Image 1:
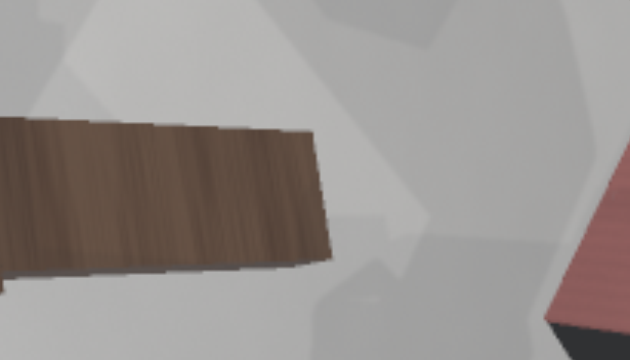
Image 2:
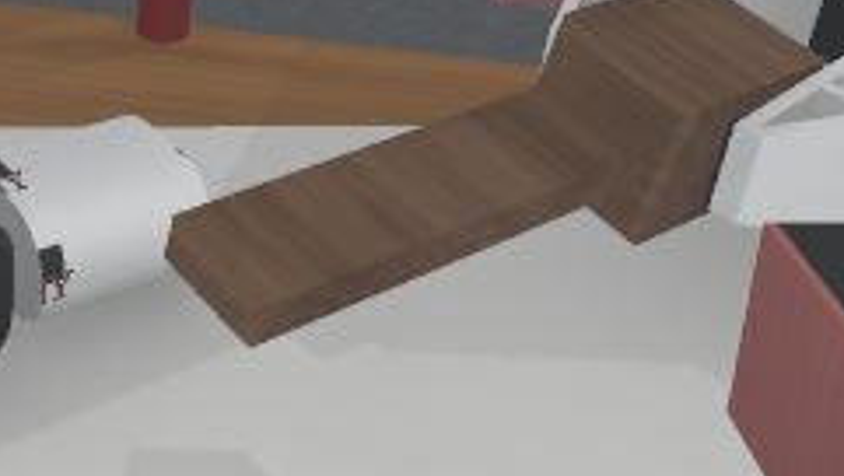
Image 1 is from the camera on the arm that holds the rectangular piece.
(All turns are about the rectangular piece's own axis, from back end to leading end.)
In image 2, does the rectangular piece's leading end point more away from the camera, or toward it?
Toward
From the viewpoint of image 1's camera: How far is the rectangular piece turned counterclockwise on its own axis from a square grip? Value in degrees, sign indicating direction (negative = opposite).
9
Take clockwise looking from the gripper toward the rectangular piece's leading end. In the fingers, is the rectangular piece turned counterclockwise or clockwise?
Counterclockwise
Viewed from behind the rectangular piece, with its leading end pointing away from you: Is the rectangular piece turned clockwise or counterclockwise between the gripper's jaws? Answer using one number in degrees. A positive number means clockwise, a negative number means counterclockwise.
-9
